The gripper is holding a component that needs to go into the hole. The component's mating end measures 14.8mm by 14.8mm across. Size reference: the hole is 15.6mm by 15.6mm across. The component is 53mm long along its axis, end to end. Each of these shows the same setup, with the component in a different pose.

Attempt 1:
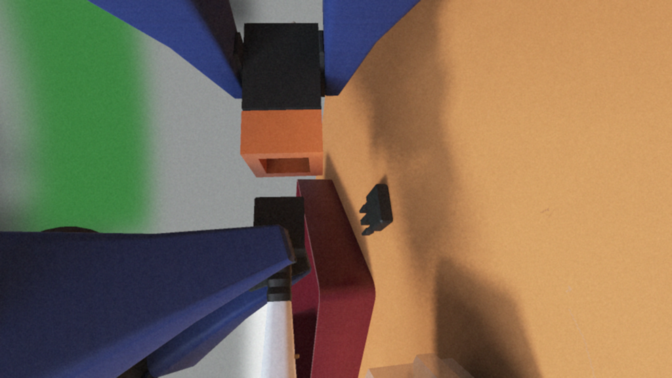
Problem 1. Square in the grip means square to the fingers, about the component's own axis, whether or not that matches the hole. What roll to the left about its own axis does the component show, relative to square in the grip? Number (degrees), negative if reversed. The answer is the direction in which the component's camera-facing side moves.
-12.3

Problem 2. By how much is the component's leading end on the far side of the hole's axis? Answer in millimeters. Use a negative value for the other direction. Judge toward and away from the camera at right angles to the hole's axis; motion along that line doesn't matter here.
0.0
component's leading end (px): (281, 204)
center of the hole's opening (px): (286, 166)
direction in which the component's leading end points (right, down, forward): [-0.05, -0.93, 0.36]

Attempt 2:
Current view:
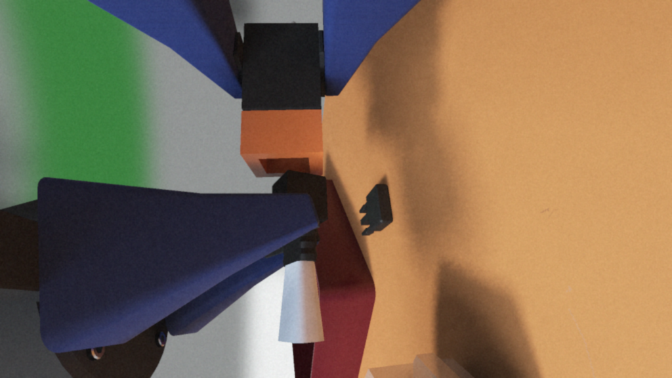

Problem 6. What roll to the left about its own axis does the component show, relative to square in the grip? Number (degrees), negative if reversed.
-27.9

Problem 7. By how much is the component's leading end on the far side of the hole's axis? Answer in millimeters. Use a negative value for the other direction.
9.8
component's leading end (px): (298, 180)
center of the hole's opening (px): (286, 166)
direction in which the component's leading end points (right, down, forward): [-0.05, -0.93, 0.36]

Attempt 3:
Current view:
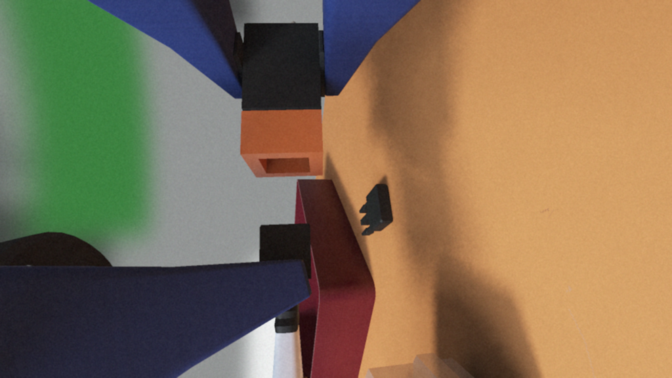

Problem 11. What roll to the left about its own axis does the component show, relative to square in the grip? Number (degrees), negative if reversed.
2.4

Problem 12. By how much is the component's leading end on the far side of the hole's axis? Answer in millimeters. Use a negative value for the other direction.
-0.1
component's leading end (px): (286, 226)
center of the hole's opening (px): (286, 166)
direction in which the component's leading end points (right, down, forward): [-0.04, -0.97, 0.23]

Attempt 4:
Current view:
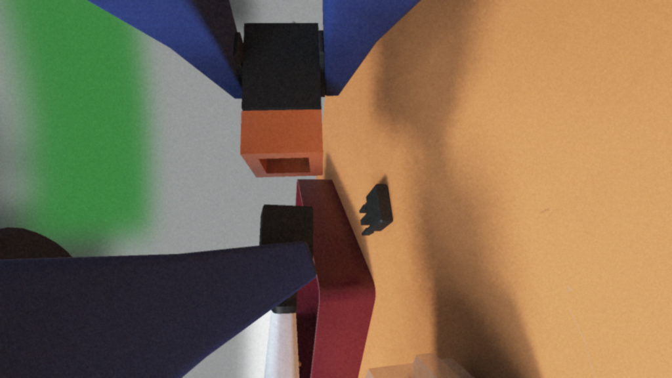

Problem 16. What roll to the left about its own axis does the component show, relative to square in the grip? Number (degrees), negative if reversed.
0.0

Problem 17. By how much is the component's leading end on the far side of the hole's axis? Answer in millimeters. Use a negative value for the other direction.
-1.9
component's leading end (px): (285, 210)
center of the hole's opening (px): (286, 166)
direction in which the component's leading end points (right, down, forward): [-0.01, -0.96, 0.26]

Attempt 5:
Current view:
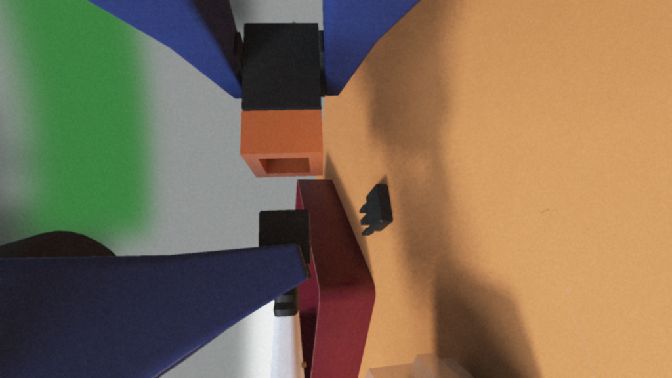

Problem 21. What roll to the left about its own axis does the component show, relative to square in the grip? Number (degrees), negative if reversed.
0.0

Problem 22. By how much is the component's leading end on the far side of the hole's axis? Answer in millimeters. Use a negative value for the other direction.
0.0
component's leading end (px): (286, 213)
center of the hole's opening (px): (286, 166)
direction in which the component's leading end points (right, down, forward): [-0.04, -0.97, 0.24]
